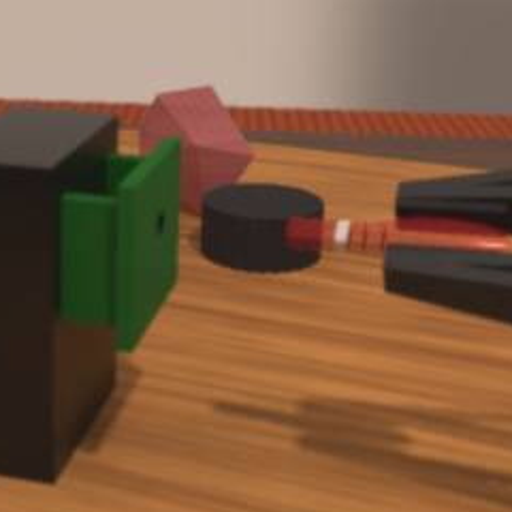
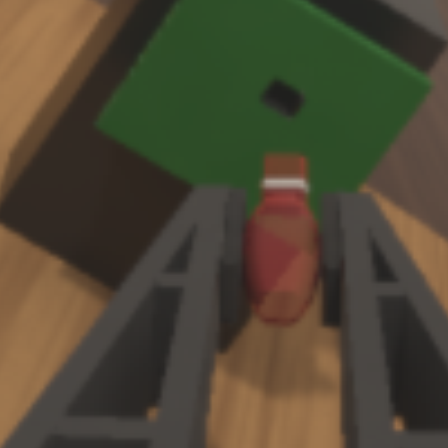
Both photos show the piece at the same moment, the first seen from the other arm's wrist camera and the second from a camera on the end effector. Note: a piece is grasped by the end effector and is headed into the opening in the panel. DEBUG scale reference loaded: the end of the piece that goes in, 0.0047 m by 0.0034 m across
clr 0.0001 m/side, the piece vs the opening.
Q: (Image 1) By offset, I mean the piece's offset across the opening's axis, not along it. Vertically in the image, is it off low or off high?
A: High
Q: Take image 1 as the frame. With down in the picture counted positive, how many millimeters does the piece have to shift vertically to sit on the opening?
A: 0.8 mm
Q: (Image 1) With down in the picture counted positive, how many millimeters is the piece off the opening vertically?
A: -0.8 mm
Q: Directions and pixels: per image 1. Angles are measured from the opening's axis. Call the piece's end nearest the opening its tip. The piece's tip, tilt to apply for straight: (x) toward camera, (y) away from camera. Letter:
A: x
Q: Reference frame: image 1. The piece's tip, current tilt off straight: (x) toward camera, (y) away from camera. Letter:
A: y
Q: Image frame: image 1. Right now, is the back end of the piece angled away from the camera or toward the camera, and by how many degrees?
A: Toward the camera, 6 degrees
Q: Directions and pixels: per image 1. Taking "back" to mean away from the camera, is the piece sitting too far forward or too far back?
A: too far forward
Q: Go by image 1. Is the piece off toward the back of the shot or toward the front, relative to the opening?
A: Toward the front
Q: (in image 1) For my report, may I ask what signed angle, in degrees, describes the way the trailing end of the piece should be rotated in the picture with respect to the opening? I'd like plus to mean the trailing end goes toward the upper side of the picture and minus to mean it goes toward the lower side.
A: -2°
